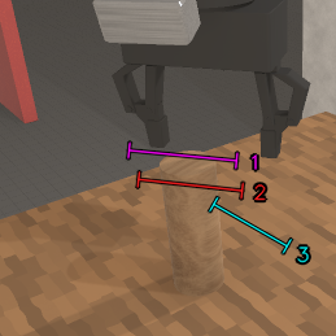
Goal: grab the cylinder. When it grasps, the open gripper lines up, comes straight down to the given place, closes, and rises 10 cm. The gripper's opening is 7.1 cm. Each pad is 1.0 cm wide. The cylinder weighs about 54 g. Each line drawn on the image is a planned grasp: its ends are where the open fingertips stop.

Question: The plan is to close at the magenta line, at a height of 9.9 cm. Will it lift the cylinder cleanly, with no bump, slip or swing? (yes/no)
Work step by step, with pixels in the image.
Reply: Open fingertips: (129, 150) and (236, 160)
Way in: clear.
Between the pads: nothing. They close 0.6 cm short of it.
Answer: no
